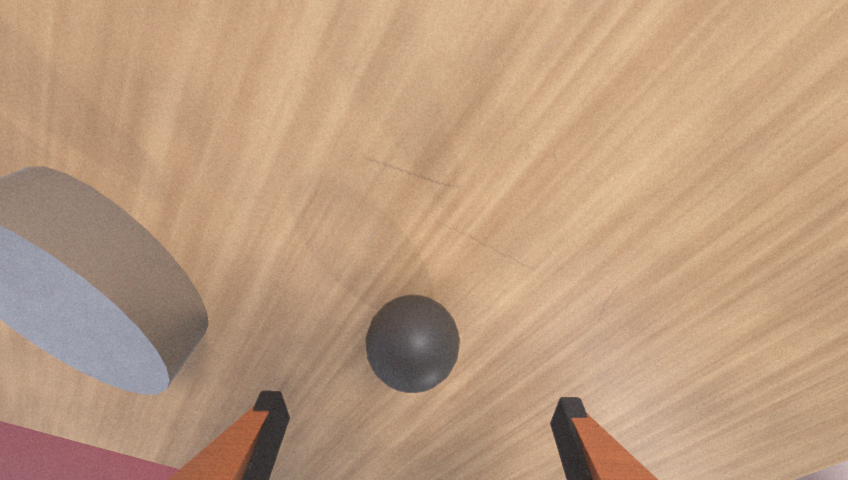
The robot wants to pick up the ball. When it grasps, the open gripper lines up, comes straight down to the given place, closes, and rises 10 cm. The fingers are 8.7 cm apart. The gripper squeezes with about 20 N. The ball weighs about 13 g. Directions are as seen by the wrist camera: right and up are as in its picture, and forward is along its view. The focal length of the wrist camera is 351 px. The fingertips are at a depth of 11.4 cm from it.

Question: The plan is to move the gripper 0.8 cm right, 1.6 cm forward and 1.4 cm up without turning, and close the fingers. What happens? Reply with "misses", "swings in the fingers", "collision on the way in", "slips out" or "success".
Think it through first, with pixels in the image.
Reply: Open fingertips: (324, 347) and (558, 352)
Their height above the table: 1.9 cm
Way in: clear.
The fingers overlap it by 1.6 cm from their tips.
Width at the pads: 3.3 cm
Once gripped, the pads press on it about 10° from head-on.
Weight: about 13 g
Center of mass: (412, 342), 0.2 cm horizontally from the middle of where it's gripped
The pads can hold that.
Answer: success

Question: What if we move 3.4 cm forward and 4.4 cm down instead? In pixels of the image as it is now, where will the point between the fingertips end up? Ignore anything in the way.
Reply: (421, 472)

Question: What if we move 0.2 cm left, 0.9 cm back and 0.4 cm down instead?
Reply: (412, 433)

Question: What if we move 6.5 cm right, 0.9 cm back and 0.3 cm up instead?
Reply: (637, 412)
